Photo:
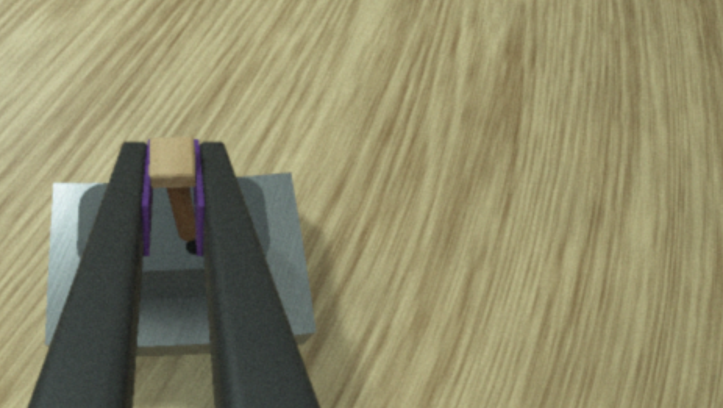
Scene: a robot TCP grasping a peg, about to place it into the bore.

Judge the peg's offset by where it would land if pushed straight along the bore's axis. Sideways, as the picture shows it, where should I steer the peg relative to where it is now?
Further right
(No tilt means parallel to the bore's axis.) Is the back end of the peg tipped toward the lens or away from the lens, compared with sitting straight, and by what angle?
Toward the lens, 2.8°
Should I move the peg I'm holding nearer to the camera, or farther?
I should move it farther.
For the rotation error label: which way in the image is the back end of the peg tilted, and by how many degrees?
Left, 2.7°
